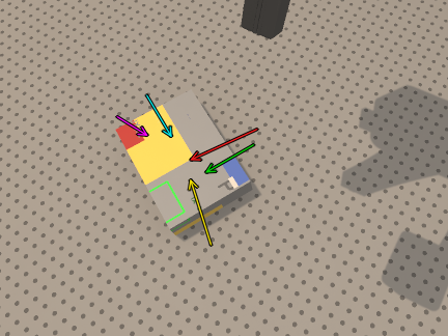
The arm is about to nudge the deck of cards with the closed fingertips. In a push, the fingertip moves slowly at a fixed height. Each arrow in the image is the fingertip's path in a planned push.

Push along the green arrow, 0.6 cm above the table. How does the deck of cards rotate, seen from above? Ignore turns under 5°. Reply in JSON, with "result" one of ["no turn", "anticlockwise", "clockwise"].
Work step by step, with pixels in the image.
The push goes from (253, 144) to (206, 171).
In the image, it goes mostly left.
The center of mass is at (183, 159).
The push's line passes below the center of mass.
Pushing left, below the center of mass, turns it clockwise.
Answer: {"result": "clockwise"}
